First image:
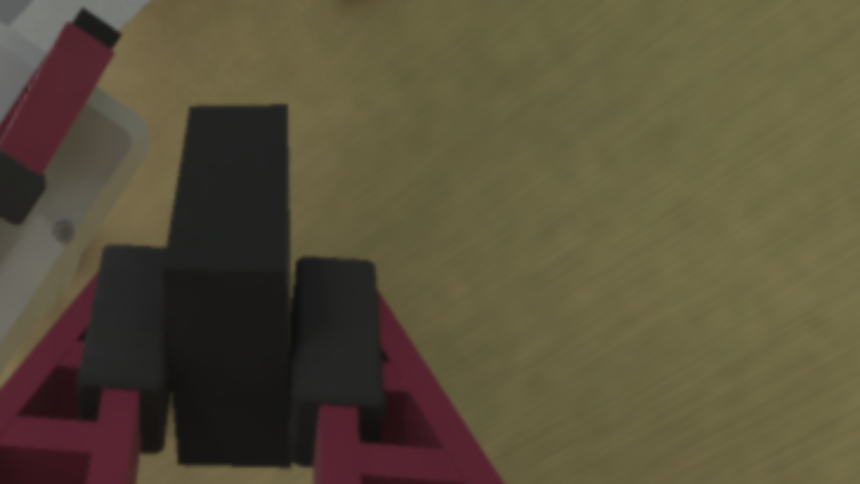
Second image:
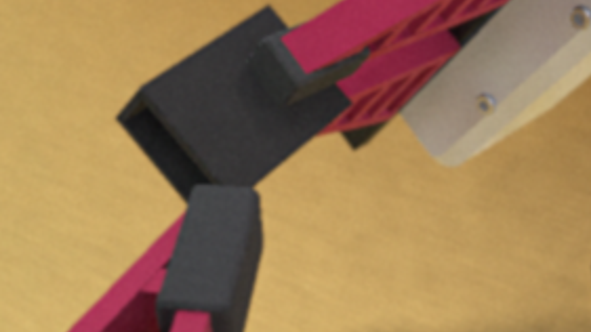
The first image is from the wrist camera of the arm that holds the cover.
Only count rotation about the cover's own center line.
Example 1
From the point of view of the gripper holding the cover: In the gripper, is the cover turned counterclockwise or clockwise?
counterclockwise
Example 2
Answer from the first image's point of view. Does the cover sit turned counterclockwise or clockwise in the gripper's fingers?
counterclockwise
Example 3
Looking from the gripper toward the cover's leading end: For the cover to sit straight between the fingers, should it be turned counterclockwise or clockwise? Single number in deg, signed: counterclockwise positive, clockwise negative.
-4
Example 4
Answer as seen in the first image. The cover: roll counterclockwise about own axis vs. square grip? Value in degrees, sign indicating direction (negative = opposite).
4
